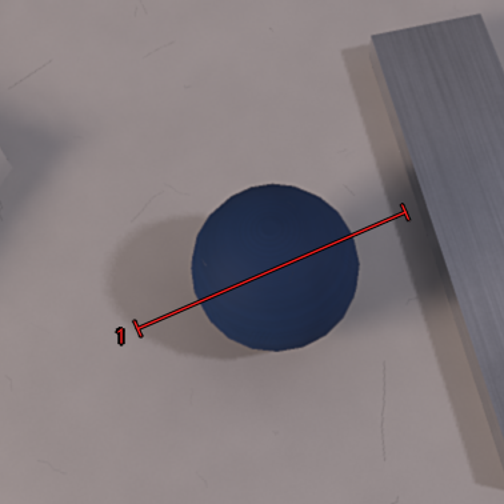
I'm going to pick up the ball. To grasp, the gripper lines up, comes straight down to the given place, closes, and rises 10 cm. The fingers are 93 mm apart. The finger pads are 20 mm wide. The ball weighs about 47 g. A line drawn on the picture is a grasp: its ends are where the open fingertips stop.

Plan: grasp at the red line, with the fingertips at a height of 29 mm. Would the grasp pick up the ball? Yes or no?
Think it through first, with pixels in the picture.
Open fingertips: (137, 328) and (405, 212)
Way in: clear.
The fingers overlap it by 24 mm from their tips.
Width at the pads: 52 mm
Once gripped, the pads press on it about 10° from head-on.
Weight: about 47 g
Center of mass: (275, 268), 2 mm horizontally from the middle of where it's gripped
The pads can hold that.
Answer: Yes
